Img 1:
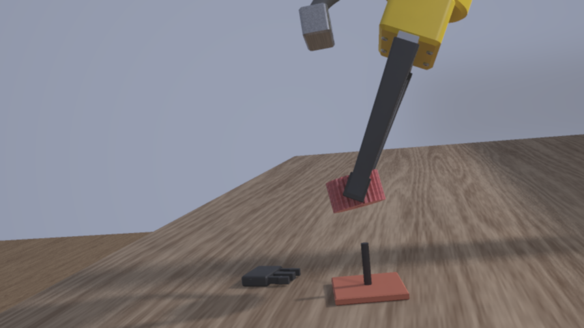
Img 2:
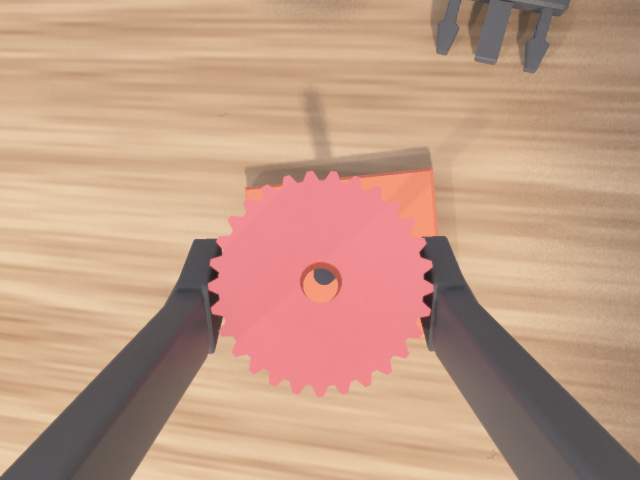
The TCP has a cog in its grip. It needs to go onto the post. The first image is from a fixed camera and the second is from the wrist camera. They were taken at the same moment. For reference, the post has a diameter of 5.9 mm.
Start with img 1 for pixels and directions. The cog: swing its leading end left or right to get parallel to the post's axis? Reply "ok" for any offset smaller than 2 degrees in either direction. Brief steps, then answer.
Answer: Leading end at (359, 206)
10 mm back along its center line: (356, 193)
If it were straight, that would be at (358, 193)
The difference has a component of 2.5 px left
At about 1.33 px/mm, that's 2.5 / 1.33 = 1.9 mm
Its rear end leans asin(1.9 / 10) = 11° that way, so its leading end points right
So: left
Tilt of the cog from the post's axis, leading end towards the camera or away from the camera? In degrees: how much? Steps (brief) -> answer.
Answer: If it were straight, the cog would be seen about 81° from end-on
It's seen about 93° from end-on
Its rear end leans 93 - 81 = 12° away from the camera, so its leading end points towards the camera
So: towards, 12 degrees
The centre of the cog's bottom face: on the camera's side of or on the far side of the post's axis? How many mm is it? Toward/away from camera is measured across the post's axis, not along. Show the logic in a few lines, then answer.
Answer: Img 1: leading end at (359, 206), post at (364, 243)
Img 2: leading end at (320, 285), post at (323, 274)
Let g be the gap along the axis, d the offset away from img 1's camera, and s the offset to the right in img 1
s ≈ -1.4 mm
In img 1 it looks 27.9 mm out along the axis: 0.98 g + 0.21 d = 27.9
In img 2 it looks 2.1 mm out along the axis: 0.24 g - 0.79 d + 0.56 s = 2.1
Solving: g = 27.5 mm, d = 4.7 mm
So: far side, 4.7 mm
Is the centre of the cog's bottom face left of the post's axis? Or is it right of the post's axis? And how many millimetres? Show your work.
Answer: Leading end at (359, 206), post at (364, 243)
Gap along the axis ≈ 27.5 mm
Pushed straight on, it lands at (362, 242)
Its miss has a component of 1.9 px left
Scale that way ≈ 1.33 px/mm
Offset = 1.9 / 1.33 = 1.4 mm
So: left, 1.4 mm
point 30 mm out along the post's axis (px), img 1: (361, 203)
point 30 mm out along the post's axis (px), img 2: (297, 293)
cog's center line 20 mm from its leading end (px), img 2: (320, 282)
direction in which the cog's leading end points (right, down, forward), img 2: [0.00, 0.11, 0.99]
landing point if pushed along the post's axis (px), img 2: (341, 269)
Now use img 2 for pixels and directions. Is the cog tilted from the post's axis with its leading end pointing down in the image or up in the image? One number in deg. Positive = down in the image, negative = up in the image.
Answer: 11
